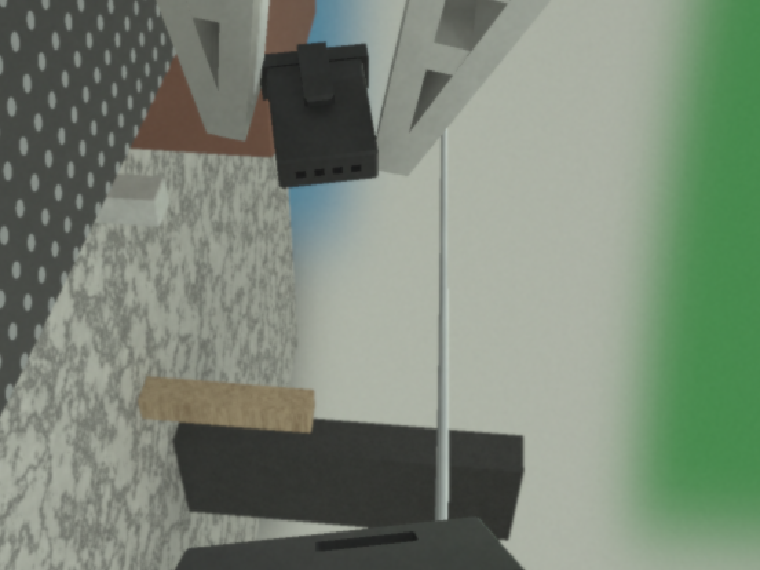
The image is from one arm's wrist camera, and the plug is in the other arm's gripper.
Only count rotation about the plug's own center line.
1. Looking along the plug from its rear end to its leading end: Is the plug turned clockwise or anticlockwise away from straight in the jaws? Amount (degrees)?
9° clockwise
